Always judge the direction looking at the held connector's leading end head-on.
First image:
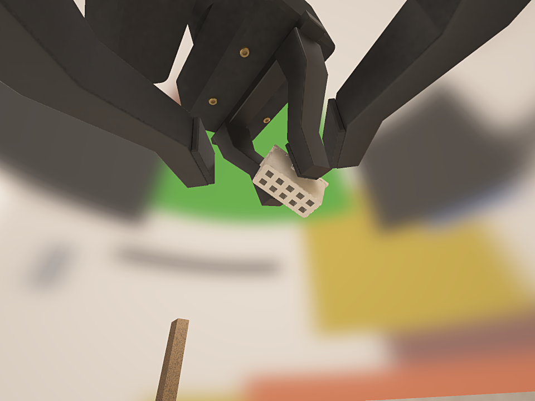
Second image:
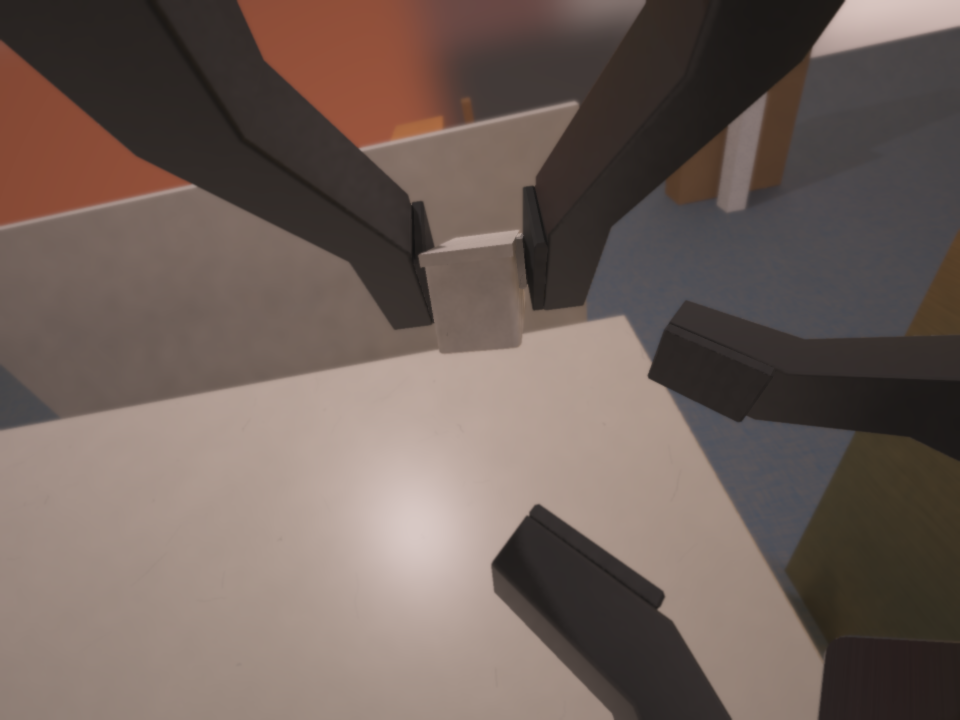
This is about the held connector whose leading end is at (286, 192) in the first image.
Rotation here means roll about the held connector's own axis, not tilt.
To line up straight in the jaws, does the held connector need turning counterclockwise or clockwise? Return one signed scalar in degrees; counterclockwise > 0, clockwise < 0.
-7.5
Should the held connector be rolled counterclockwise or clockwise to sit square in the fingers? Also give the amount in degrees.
clockwise, 7.5°
